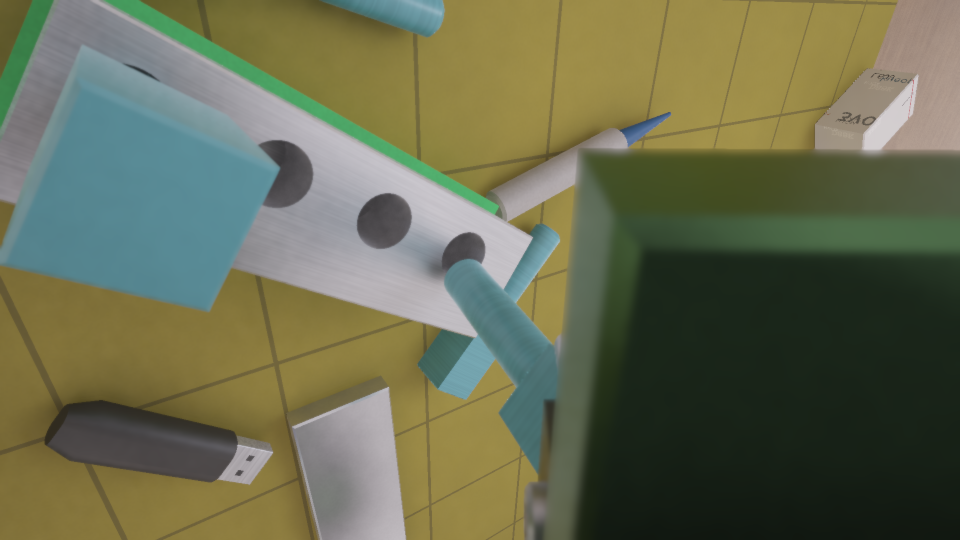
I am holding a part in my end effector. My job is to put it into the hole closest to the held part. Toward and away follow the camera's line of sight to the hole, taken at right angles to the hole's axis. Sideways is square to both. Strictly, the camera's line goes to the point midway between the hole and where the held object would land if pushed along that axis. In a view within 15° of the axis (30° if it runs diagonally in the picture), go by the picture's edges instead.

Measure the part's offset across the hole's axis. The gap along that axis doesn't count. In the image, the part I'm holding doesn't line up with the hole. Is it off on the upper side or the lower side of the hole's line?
lower

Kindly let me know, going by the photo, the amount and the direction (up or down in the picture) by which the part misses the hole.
Down, 4.0 mm

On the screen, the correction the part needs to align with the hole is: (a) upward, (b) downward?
(a) upward

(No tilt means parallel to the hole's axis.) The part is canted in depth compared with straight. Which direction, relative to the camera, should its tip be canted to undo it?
Toward the camera

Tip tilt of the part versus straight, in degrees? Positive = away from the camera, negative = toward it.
+4°

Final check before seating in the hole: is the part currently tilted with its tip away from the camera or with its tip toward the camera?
It is tilted with its tip 4° away from the camera.

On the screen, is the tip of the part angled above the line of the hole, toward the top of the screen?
Yes

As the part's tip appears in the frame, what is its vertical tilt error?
Tip tilted up
